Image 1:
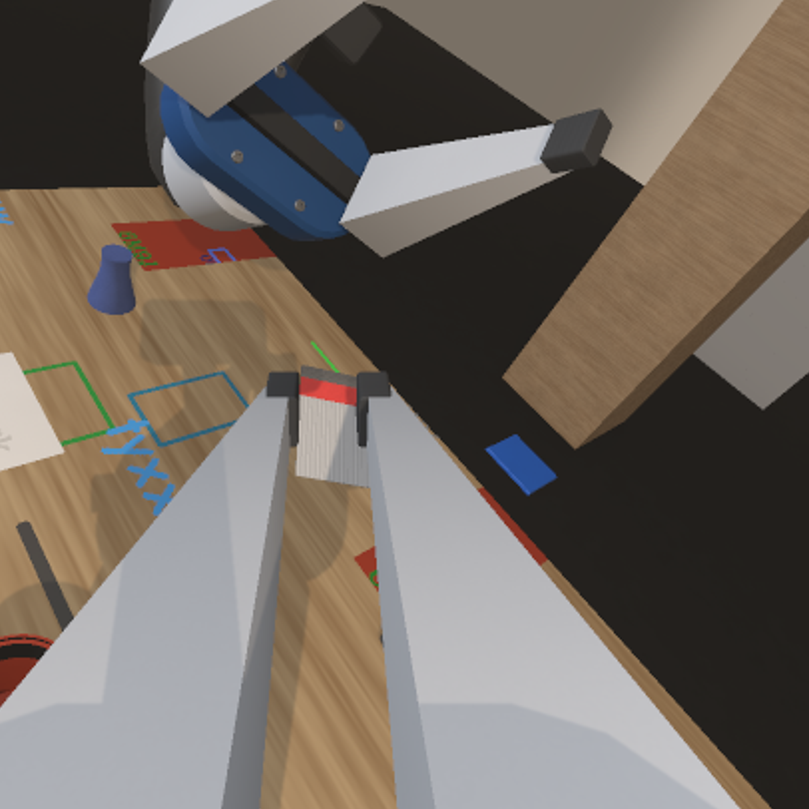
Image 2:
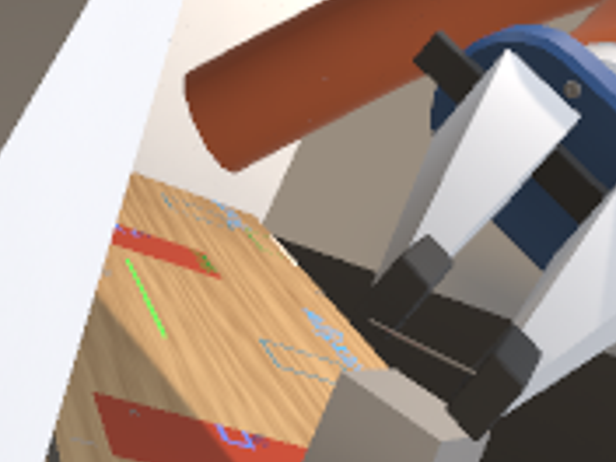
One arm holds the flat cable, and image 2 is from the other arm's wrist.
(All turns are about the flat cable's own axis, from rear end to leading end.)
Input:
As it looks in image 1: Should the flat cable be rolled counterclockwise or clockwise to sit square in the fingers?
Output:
Counterclockwise
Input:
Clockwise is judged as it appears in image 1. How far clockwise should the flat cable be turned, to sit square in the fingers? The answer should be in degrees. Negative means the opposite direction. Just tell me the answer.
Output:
-19
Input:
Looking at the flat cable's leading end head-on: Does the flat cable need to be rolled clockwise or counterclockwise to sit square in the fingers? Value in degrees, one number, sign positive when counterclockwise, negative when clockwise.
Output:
-19
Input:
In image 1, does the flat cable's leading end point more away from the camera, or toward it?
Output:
Away
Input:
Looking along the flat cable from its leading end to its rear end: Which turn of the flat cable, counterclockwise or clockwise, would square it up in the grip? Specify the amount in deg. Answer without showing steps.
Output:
Clockwise, 19°
